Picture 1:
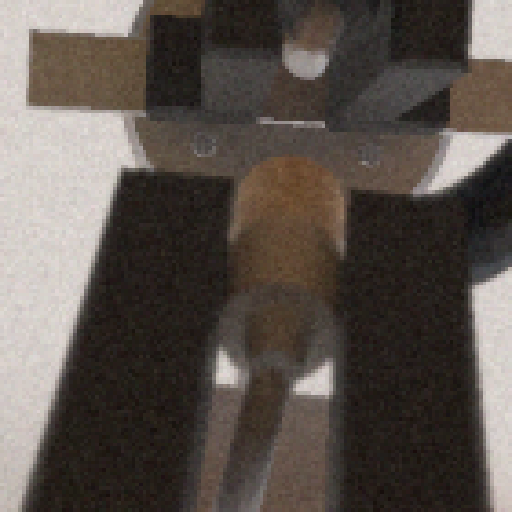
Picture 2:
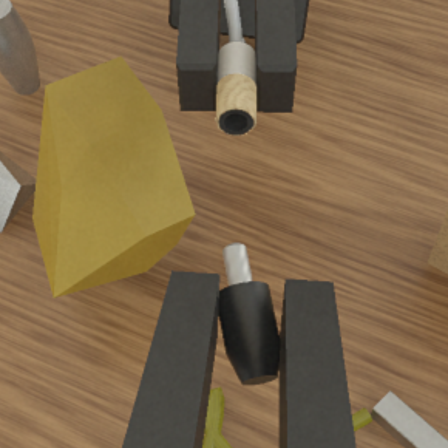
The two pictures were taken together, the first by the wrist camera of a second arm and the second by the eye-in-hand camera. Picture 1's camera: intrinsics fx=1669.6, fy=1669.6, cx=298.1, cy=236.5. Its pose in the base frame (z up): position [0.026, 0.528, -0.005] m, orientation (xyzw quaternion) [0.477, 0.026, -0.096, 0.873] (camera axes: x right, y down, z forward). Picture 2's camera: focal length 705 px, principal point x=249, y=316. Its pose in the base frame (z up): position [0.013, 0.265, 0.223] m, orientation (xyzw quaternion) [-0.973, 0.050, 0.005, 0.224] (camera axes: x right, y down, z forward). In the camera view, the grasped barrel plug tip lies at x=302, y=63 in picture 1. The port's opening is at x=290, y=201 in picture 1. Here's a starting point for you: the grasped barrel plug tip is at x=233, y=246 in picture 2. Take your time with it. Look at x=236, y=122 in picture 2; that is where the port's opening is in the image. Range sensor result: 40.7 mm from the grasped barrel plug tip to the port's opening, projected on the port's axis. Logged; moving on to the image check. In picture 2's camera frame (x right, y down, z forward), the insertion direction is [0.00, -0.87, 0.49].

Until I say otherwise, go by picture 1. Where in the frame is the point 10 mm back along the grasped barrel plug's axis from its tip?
x=322, y=19
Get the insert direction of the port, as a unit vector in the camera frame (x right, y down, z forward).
[-0.04, 0.49, -0.87]
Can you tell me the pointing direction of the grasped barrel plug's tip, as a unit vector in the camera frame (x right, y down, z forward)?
[-0.24, 0.63, -0.74]
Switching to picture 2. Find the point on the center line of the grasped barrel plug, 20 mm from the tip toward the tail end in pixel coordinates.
x=249, y=330
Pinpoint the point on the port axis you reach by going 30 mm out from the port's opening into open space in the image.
x=234, y=216
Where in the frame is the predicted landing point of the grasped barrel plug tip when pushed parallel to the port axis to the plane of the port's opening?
x=235, y=113
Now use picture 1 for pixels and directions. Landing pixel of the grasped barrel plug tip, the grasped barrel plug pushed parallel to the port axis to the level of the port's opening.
x=286, y=228
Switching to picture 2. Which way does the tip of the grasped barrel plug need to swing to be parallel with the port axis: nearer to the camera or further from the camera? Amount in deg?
11.4 degrees further
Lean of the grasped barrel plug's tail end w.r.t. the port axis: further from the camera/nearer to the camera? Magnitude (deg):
11.4 degrees further
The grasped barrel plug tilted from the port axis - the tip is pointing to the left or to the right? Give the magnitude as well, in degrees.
10.9 degrees left
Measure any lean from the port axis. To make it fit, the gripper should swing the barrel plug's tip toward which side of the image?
Right
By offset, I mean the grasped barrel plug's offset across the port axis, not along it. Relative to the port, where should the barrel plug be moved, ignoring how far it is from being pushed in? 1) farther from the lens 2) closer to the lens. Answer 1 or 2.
1
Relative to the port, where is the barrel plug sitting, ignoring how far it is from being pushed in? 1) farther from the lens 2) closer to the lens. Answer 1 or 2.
2
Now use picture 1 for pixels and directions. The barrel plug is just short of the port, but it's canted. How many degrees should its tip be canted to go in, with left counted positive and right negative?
-10.9°
